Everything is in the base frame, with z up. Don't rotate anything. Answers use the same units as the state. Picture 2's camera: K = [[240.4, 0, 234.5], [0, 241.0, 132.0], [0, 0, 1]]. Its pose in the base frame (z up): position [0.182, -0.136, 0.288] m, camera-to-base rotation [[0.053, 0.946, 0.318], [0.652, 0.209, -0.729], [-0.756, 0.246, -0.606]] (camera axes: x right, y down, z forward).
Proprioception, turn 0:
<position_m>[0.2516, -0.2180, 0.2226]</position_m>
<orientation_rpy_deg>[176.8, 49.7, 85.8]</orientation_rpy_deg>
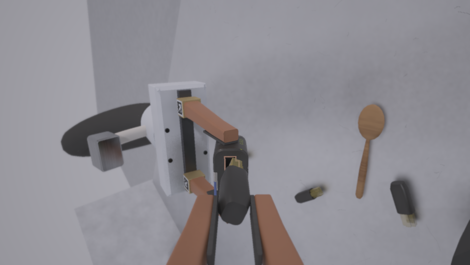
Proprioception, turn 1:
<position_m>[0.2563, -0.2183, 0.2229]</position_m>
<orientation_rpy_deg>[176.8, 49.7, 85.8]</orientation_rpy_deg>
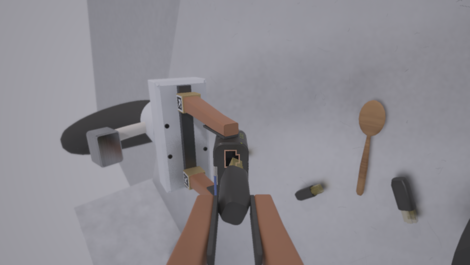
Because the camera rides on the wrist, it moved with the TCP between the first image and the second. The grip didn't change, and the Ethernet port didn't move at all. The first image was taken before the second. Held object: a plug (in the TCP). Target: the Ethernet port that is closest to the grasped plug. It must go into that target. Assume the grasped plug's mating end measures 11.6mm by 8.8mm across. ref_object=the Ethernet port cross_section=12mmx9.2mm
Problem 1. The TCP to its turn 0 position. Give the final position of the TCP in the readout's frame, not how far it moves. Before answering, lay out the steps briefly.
Now at [0.2563, -0.2183, 0.2229]
Move by [-0.0047, 0.0003, -0.0003]
x: 0.2563 - 0.0047 = 0.2516
y: -0.2183 + 0.0003 = -0.2180
z: 0.2229 - 0.0003 = 0.2226
Answer: [0.2516, -0.2180, 0.2226]

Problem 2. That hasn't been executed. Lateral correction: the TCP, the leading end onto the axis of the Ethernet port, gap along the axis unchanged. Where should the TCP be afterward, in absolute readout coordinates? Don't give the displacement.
[0.2563, -0.2198, 0.2246]

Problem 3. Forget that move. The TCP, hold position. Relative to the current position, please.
[0.0000, 0.0000, 0.0000]
